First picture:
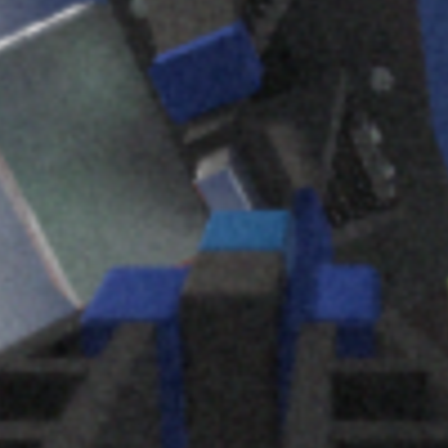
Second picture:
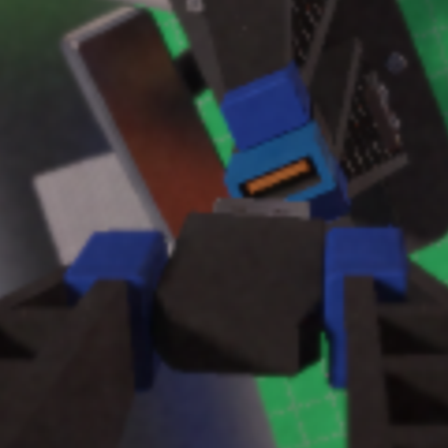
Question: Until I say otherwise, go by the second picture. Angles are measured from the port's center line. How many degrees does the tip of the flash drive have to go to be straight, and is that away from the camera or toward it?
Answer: 2°, toward the camera
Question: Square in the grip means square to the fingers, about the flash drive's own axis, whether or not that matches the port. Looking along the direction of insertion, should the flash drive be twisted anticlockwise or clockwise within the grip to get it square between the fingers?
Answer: anticlockwise
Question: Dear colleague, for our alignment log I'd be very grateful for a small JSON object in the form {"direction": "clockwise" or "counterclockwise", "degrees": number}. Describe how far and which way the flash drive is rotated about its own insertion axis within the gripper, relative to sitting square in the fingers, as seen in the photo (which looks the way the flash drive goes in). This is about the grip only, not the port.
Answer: {"direction": "clockwise", "degrees": 4}
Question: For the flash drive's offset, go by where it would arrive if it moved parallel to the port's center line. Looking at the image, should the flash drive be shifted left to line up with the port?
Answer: No
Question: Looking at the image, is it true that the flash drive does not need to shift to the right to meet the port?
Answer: No
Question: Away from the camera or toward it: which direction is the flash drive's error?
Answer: Toward the camera.
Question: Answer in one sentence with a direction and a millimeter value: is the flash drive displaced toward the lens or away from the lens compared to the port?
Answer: It is displaced 4 mm toward the lens.
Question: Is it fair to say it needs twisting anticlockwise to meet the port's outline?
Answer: Yes
